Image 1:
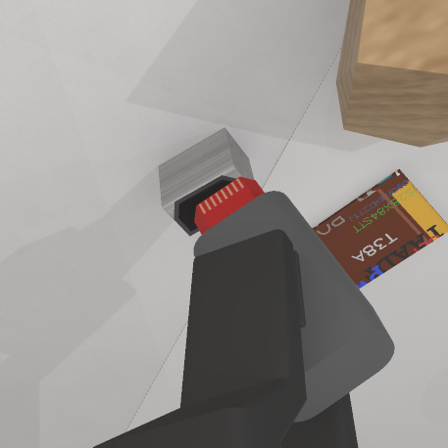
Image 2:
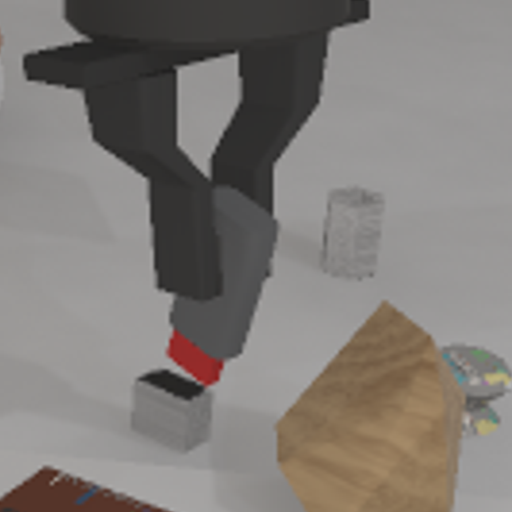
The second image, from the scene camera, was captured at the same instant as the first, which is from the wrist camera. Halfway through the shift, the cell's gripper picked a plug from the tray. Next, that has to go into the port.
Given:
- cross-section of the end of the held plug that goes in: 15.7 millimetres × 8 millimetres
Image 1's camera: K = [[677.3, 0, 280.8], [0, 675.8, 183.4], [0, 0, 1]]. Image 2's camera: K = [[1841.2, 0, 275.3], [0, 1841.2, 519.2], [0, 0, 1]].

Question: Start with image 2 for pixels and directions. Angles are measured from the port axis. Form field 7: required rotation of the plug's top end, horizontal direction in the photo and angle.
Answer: Left, 9.2°
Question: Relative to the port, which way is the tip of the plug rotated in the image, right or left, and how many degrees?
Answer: Left, 9.2 degrees
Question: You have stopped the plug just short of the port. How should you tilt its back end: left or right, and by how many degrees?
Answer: Left, 9.2°
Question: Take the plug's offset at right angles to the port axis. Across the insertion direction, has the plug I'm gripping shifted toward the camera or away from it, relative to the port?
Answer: It has shifted toward the camera.
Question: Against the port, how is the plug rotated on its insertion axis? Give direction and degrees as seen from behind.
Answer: Clockwise 4.6°
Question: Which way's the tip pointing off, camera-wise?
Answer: Away from the camera.
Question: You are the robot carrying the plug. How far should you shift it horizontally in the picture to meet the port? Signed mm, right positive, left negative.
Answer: -5.6 mm
